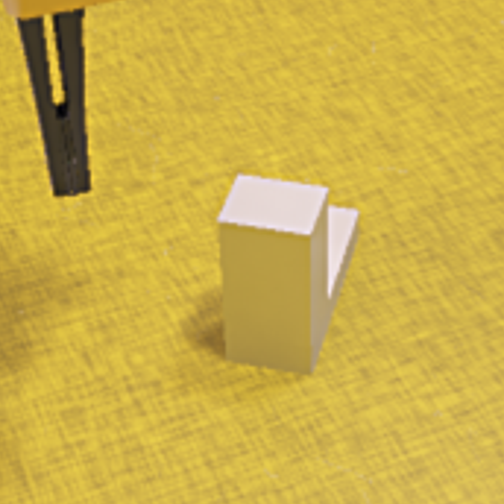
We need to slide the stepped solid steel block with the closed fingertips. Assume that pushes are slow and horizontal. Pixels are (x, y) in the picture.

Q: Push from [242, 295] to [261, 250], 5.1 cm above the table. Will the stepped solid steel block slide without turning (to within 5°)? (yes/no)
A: yes
